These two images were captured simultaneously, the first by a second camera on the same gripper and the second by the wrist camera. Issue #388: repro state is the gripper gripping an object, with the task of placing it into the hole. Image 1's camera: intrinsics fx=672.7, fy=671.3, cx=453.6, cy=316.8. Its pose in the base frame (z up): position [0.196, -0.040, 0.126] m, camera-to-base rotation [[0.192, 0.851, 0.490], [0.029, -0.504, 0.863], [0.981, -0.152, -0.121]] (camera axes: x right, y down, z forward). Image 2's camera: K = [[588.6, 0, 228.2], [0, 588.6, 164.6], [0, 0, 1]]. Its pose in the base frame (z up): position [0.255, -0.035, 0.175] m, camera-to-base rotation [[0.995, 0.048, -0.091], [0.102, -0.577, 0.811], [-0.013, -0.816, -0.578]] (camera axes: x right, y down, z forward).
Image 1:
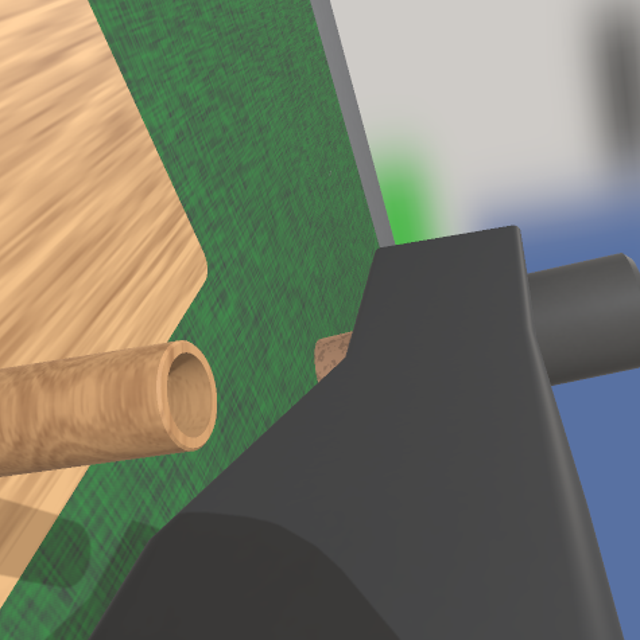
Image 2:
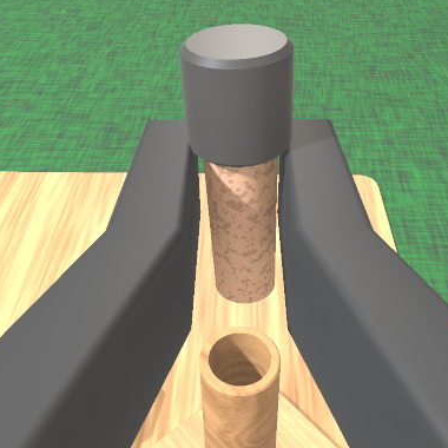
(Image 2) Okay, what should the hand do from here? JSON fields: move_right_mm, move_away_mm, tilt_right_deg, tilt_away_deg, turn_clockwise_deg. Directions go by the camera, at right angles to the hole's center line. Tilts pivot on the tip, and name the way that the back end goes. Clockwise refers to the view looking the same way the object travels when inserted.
{"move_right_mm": -1.0, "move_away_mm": -1.3, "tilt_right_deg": 2, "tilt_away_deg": -4, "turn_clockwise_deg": 0}
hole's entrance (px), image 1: x=191, y=394
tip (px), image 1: x=327, y=374
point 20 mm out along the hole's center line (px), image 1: x=317, y=376
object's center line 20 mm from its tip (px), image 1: x=457, y=347
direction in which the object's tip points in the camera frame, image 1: [-0.97, 0.21, 0.09]
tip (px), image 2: x=245, y=282
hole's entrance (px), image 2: x=239, y=358
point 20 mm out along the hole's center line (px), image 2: x=239, y=290
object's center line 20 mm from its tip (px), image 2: x=241, y=193
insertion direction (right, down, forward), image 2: [0.01, 0.82, 0.58]
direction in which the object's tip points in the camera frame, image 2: [0.04, 0.85, 0.52]
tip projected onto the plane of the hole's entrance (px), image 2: x=244, y=353
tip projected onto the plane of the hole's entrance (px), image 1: x=196, y=394
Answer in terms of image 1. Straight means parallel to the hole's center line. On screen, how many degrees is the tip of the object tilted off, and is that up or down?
4°, down
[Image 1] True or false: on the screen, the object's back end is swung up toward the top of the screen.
True
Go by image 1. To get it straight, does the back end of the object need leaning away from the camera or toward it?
Toward the camera
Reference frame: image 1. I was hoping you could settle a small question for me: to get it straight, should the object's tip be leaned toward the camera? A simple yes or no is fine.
No
